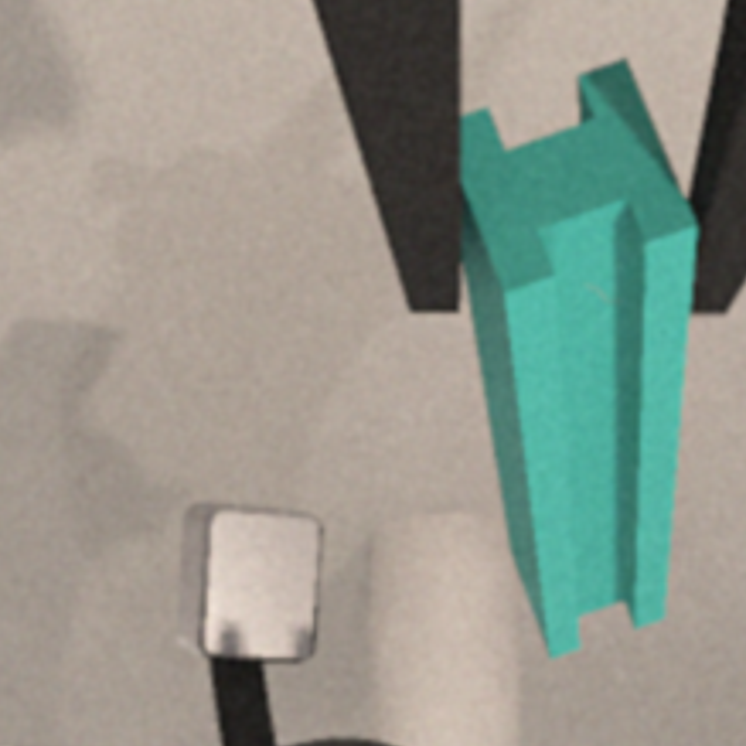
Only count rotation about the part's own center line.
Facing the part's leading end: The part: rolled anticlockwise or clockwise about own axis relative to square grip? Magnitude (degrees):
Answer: 19° clockwise
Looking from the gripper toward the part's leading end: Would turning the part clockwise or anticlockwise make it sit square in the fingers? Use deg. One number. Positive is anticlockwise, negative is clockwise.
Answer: -19
